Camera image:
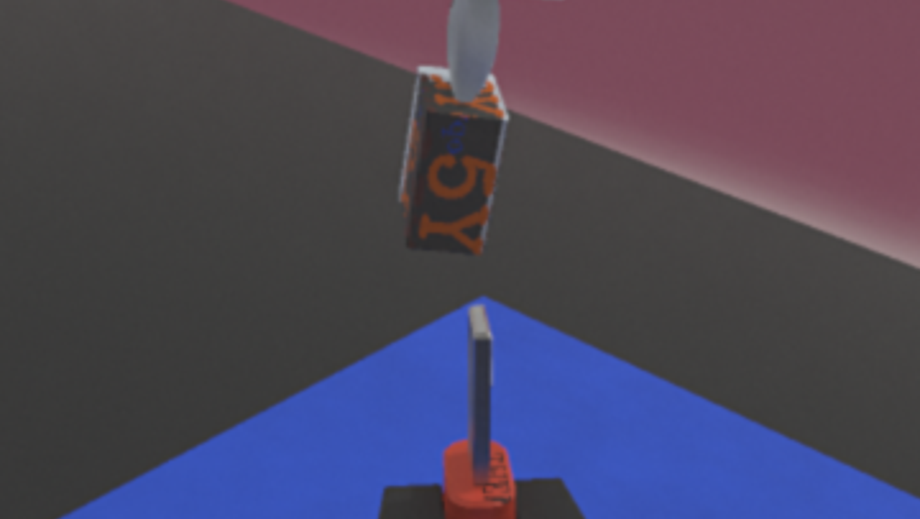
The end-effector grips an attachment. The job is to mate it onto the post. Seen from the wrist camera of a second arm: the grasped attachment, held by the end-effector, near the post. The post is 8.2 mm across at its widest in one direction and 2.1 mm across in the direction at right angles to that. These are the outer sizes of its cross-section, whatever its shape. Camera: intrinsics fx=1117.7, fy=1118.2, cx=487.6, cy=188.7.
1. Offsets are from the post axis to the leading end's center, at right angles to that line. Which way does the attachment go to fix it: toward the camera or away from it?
Toward the camera, 11.6 mm.
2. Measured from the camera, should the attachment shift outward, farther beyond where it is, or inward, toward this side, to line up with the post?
Inward
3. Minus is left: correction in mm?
5.1 mm
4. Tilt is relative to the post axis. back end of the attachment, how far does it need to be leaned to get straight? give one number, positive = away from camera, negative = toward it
+5.0°
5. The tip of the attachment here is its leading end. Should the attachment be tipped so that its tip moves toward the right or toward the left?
Its tip should move toward the right.
